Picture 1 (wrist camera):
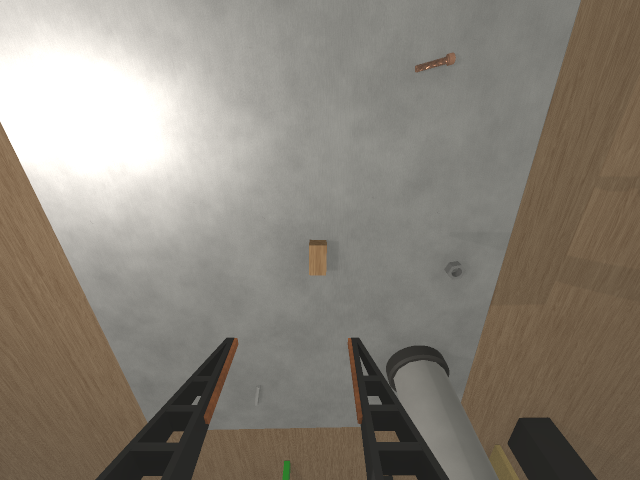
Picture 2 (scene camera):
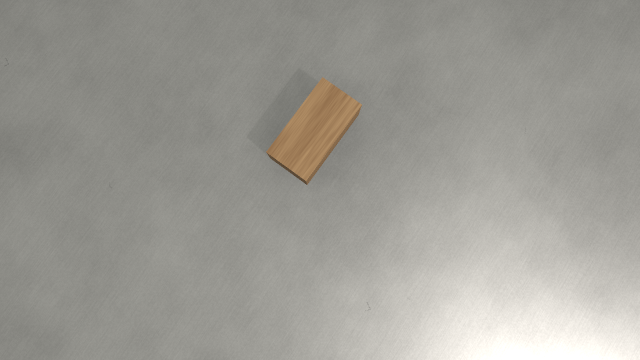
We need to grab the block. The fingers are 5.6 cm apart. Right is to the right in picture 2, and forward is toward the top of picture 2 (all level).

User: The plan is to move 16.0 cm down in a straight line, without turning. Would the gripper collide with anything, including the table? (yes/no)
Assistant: no
